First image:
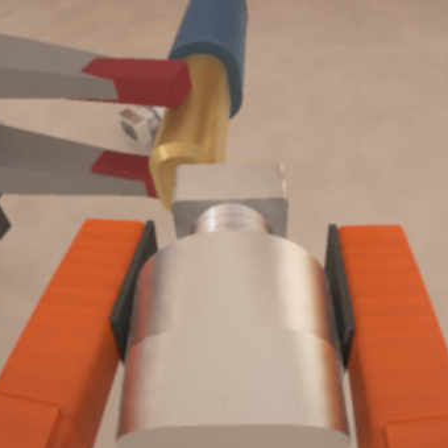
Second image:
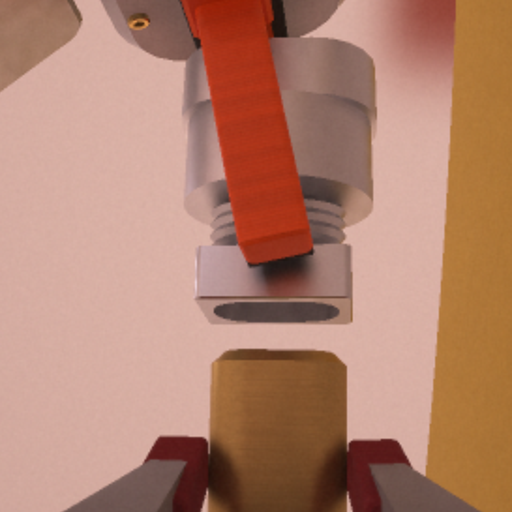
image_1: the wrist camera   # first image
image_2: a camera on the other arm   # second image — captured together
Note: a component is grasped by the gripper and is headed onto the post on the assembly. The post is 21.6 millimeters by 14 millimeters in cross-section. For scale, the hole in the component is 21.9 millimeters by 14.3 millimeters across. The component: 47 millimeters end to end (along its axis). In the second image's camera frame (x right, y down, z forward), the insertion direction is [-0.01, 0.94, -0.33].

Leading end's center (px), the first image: [232, 216]
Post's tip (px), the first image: [185, 189]
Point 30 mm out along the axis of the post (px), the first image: [165, 312]
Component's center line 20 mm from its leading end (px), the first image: [233, 304]
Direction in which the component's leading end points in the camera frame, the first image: [-0.03, -0.62, 0.78]
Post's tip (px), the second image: [279, 354]
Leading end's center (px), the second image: [276, 312]
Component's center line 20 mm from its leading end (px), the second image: [278, 204]
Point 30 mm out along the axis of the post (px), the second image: [282, 178]
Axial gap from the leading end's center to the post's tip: 9.0 mm
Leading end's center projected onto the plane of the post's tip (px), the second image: [275, 363]
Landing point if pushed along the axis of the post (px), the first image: [234, 184]
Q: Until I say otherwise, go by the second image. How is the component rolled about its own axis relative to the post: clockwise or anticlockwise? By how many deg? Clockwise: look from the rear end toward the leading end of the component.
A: Clockwise, 4.7°
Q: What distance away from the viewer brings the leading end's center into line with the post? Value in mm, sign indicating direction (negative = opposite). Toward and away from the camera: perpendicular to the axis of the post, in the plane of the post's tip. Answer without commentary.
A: -10.4
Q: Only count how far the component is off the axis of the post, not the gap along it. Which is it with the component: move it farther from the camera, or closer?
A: Move it closer to the camera, 10.4 mm.
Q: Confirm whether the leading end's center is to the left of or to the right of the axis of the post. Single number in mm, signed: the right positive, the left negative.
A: -0.6
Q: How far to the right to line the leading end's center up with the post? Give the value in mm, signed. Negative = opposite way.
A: +0.6
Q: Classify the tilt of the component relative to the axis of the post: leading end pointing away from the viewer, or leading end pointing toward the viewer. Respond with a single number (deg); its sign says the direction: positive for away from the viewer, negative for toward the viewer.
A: -2.7
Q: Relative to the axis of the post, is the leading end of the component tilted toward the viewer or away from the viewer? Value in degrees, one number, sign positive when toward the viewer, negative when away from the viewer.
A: +2.7
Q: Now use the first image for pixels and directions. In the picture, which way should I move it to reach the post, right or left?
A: left
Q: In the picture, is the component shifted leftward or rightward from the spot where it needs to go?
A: It's shifted rightward.
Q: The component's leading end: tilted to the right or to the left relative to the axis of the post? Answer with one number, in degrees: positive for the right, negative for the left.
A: -2.6
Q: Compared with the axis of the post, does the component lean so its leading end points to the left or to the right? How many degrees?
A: Left, 2.6°
